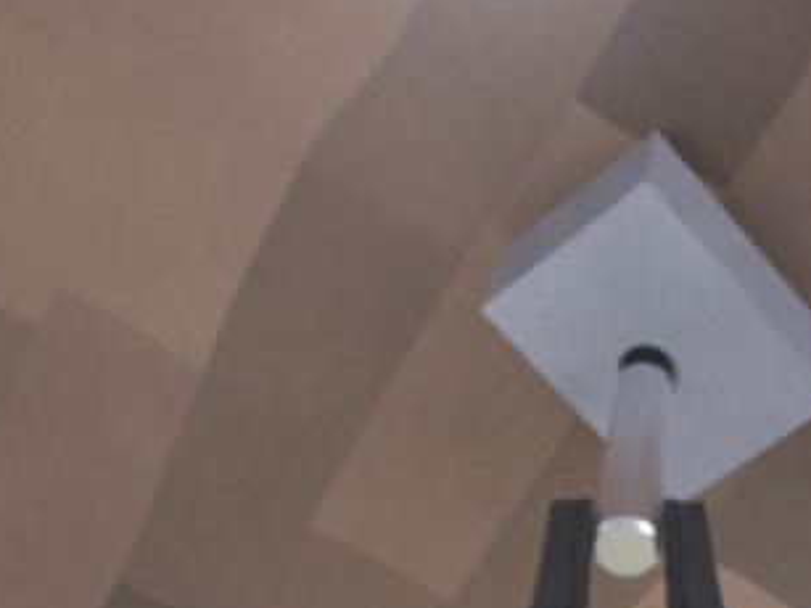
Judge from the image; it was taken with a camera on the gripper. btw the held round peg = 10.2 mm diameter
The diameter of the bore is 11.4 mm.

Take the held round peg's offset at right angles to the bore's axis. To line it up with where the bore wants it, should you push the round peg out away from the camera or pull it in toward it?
Push out
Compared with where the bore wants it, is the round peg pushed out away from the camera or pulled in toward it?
Pulled in
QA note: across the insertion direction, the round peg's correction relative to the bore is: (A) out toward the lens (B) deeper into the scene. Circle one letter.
B
